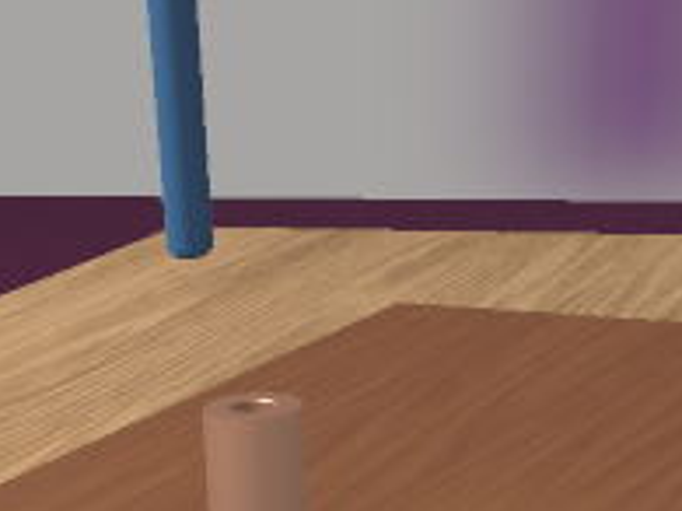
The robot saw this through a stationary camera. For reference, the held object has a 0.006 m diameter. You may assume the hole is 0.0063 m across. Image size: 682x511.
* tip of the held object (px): (190, 255)
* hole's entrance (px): (252, 405)
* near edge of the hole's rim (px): (253, 411)
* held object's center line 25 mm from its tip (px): (175, 42)
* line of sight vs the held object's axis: 77°
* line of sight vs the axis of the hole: 75°
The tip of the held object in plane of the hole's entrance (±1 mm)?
no
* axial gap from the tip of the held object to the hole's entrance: 0.0229 m
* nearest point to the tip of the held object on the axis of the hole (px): (244, 236)
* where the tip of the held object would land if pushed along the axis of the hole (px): (202, 431)
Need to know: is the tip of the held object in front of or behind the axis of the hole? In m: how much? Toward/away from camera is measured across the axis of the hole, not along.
in front, 0.0112 m
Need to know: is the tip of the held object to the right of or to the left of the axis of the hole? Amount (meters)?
left, 0.0071 m
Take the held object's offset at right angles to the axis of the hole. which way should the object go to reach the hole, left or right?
right
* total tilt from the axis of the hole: 3°
